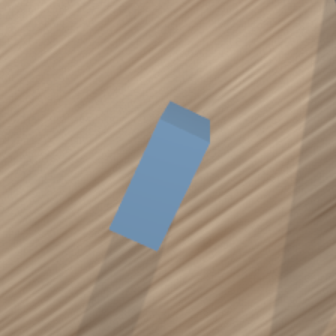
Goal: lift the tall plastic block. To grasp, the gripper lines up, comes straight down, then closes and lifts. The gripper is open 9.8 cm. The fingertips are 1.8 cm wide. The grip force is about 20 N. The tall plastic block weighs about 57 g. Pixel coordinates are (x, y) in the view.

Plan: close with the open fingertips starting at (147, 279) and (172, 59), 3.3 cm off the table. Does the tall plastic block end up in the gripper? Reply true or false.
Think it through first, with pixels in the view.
Way in: clear.
The fingers overlap it by 2.9 cm from their tips.
Width at the pads: 5.2 cm
Once gripped, the pads press on it head-on.
Weight: about 57 g
Center of mass: (164, 169), 0.2 cm horizontally from the middle of where it's gripped
The pads can hold that.
Answer: true
